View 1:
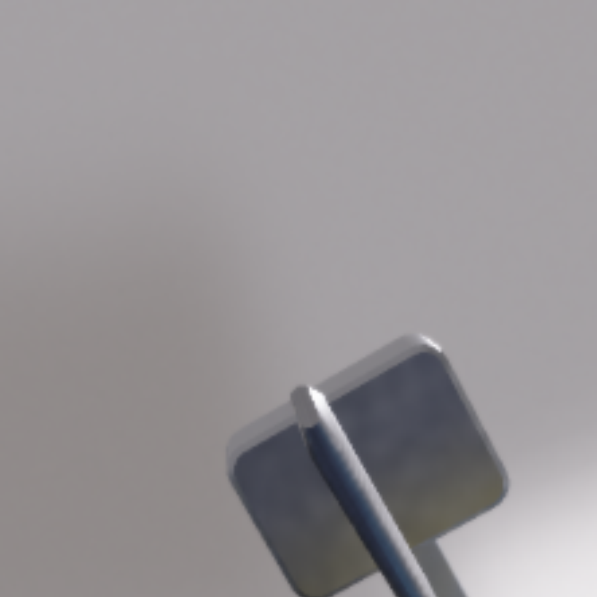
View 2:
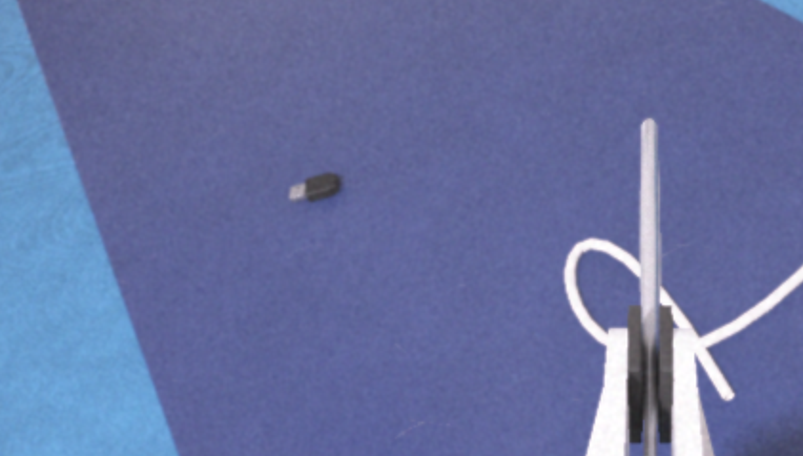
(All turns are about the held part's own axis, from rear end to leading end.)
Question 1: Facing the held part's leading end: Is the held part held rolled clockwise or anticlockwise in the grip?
clockwise
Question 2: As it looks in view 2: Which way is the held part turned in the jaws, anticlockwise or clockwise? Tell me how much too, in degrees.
6° anticlockwise
